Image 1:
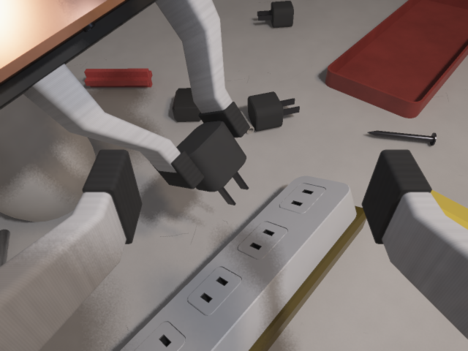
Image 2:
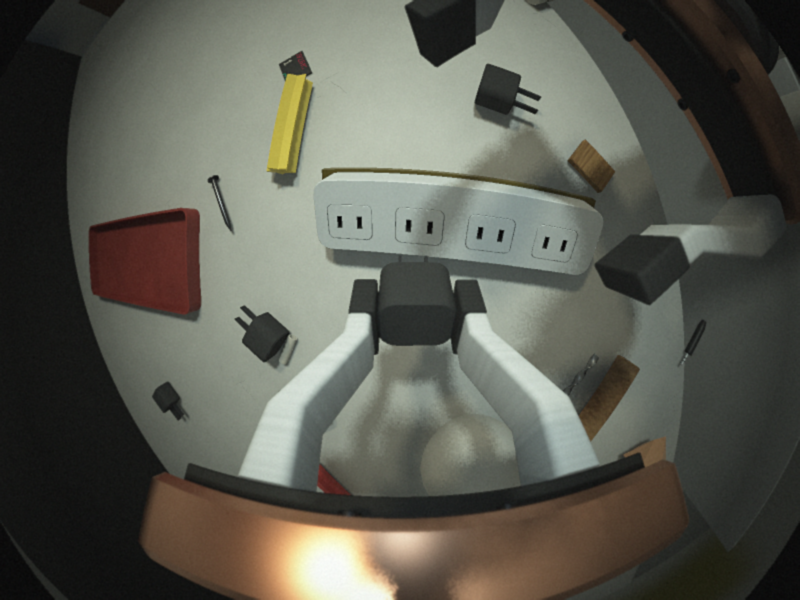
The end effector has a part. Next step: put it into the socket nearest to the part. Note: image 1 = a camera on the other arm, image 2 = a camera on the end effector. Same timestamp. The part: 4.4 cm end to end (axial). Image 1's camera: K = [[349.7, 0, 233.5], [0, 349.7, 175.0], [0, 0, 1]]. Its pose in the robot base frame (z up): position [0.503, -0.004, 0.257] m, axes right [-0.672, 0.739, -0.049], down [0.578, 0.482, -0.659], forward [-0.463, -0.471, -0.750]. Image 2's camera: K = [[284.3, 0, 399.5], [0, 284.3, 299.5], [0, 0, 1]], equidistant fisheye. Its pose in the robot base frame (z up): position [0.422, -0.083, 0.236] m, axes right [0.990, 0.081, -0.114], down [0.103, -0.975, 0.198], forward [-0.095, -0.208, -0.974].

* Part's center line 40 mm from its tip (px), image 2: [416, 318]
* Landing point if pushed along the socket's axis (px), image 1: [257, 236]
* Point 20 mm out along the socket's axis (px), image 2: [416, 240]
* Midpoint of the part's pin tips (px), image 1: [238, 196]
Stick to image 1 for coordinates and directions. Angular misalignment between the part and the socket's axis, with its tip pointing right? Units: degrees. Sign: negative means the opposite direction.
10
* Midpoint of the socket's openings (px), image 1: [262, 239]
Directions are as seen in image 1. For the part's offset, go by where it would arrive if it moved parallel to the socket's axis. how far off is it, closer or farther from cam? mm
farther, 4.3 mm
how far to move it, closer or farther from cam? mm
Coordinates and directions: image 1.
closer, 4.3 mm
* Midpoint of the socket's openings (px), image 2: [419, 226]
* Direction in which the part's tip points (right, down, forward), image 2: [0.00, -0.68, 0.73]
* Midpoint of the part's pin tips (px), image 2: [412, 260]
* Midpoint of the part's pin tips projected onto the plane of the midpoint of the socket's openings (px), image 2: [418, 234]
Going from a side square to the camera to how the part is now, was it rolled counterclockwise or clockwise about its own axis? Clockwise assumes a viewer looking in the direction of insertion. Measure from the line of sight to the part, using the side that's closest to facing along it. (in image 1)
Counterclockwise
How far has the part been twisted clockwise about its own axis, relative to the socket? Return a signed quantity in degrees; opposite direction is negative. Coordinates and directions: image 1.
-1
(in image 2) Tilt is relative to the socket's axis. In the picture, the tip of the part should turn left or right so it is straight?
right
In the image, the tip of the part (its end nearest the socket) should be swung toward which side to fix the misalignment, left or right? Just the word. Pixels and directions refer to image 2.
right
